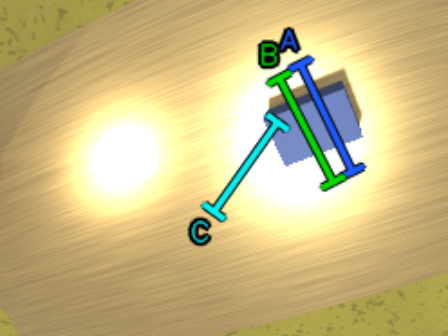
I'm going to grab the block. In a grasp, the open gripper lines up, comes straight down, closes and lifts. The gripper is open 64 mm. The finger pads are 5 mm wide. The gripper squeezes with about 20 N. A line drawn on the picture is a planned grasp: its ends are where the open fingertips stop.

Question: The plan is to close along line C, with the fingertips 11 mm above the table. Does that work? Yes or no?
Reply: No
